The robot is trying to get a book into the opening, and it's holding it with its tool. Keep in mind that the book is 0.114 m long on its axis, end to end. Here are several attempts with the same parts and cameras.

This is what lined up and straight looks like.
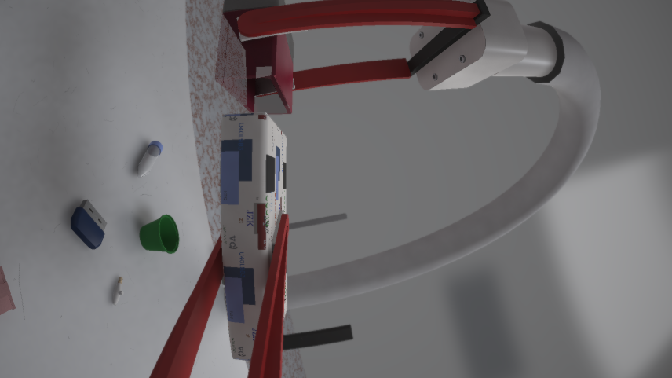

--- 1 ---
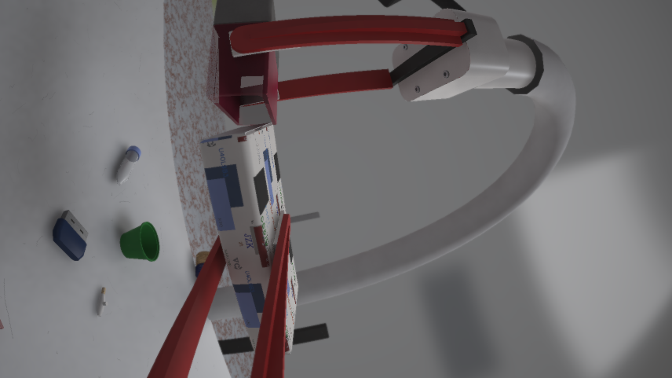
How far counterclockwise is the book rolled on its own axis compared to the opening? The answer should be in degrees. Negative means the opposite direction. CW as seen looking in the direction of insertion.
5.5
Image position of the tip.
[242, 129]
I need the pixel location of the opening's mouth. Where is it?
[248, 113]

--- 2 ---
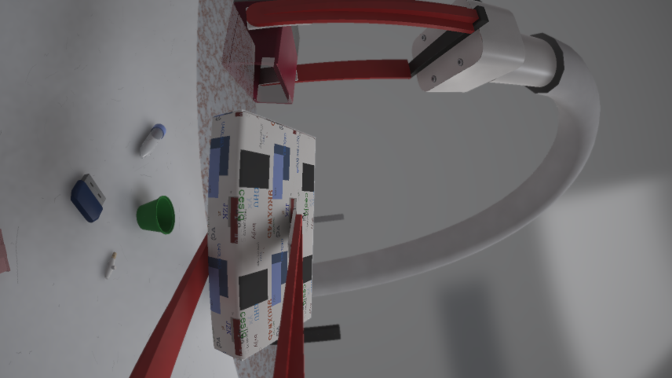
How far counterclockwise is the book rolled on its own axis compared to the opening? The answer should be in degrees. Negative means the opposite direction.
27.3
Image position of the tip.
[270, 127]
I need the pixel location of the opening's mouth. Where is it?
[263, 87]

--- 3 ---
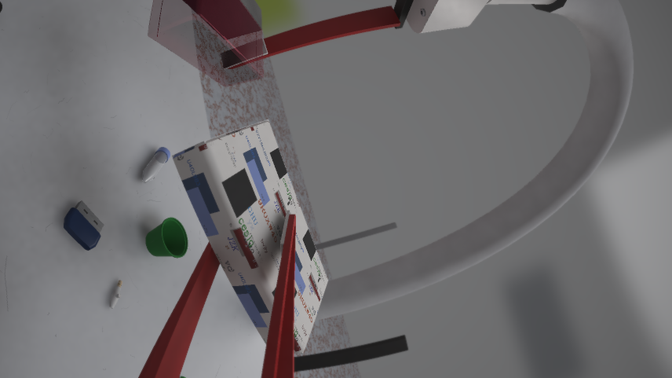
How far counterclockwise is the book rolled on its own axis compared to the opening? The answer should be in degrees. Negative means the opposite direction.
6.9
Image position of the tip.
[226, 134]
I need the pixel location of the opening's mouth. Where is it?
[214, 58]

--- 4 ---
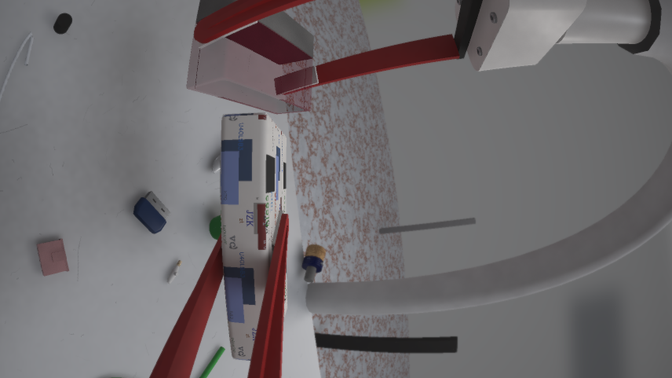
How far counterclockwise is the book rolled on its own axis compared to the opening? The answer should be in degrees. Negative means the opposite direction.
-26.7
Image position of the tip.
[259, 126]
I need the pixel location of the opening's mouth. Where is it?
[256, 99]

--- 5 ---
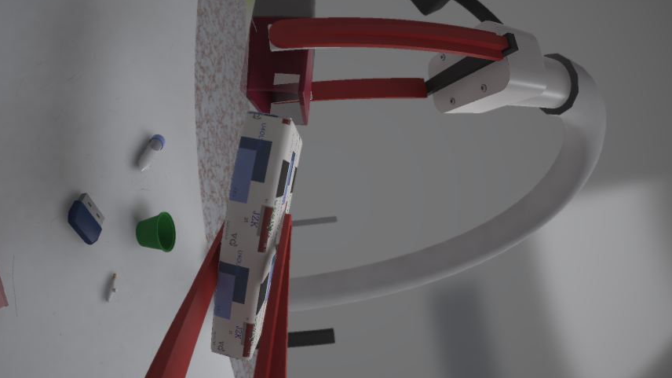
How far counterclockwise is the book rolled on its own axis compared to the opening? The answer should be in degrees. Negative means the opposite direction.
1.5
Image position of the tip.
[279, 128]
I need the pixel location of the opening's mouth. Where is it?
[280, 110]
